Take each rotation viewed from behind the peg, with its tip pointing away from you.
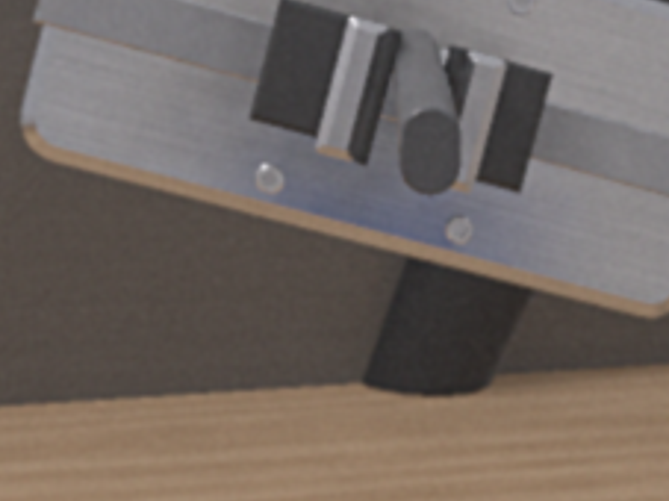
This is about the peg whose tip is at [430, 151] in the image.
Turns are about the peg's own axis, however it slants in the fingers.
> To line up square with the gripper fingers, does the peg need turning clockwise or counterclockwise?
Counterclockwise
